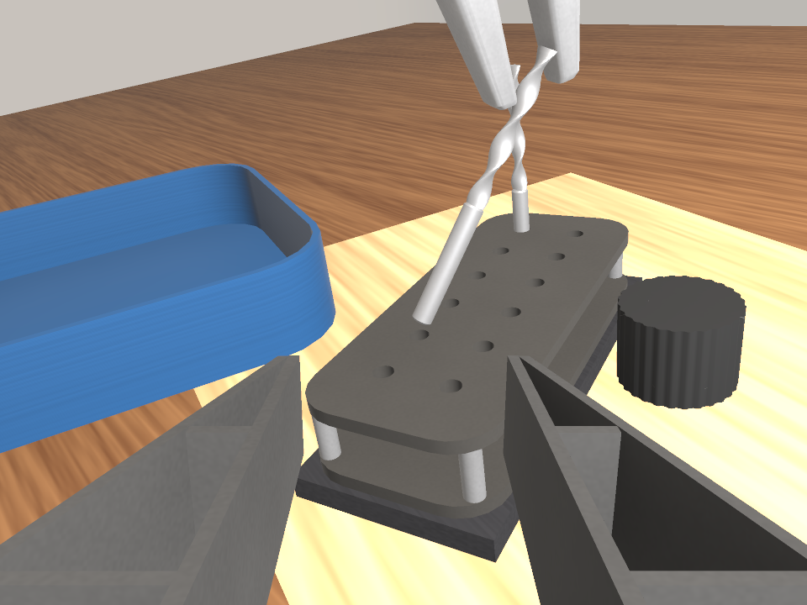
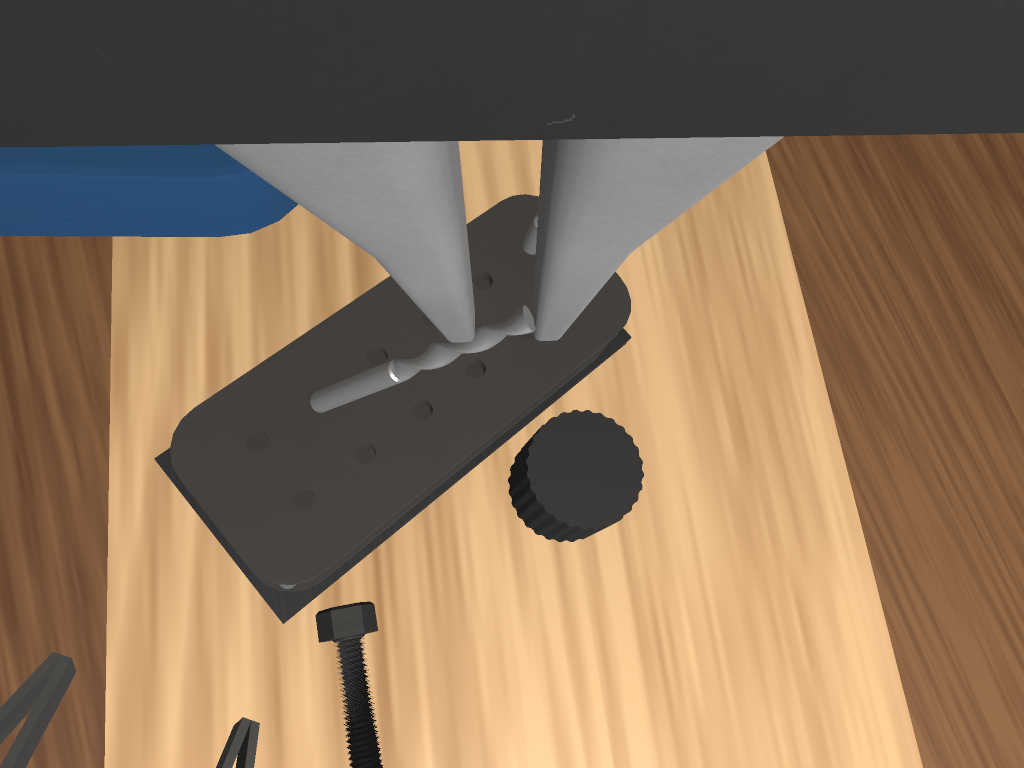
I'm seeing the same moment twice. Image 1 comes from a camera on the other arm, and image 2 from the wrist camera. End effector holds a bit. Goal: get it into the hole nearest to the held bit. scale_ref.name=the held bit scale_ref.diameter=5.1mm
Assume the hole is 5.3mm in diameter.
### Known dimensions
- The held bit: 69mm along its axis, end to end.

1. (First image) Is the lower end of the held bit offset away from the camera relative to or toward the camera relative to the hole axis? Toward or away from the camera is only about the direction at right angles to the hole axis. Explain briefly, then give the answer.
The first image: lower end at [420, 321], hole at [418, 335]
The second image: lower end at [318, 402], hole at [319, 397]
Let g be the gap along the axis, d the offset away from the first image's camera, and s the offset to the right in the first image
s ≈ 0.9 mm
In the first image it looks 3.3 mm out along the axis: 0.87 g + 0.5 d = 3.3
In the second image it looks -1.2 mm out along the axis: 0.3 g + 0.89 d - 0.36 s = -1.2
Solving: g = 5.4 mm, d = -2.8 mm
So: Toward
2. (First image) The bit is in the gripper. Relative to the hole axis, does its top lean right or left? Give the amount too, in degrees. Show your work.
Lower end at [420, 321]
50 mm back along its center line: [510, 129]
If it were straight, that would be at [394, 117]
The difference has a component of 117.6 px right
At about 4.55 px/mm, that's 117.6 / 4.55 = 25.8 mm
Its top leans asin(25.8 / 50) = 31° that way, so its lower end points left
So: Right, 31°
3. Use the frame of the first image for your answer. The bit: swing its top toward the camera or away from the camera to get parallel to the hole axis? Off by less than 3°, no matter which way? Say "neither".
Toward
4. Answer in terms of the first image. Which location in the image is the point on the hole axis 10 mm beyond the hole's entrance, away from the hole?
[414, 300]
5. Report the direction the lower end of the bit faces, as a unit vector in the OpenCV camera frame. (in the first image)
[-0.40, 0.88, 0.25]
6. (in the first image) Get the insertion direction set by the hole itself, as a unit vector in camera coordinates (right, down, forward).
[0.13, 0.88, 0.46]
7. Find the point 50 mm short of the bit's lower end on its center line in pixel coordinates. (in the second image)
[459, 346]
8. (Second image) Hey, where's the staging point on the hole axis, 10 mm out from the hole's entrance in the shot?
[318, 384]
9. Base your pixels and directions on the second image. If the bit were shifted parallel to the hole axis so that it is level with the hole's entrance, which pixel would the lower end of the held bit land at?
[318, 409]
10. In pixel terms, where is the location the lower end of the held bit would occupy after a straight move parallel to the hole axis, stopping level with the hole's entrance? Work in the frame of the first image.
[423, 340]
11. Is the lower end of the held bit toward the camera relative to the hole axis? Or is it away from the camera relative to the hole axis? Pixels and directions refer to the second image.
Toward
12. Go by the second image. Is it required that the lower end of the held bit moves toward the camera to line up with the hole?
No
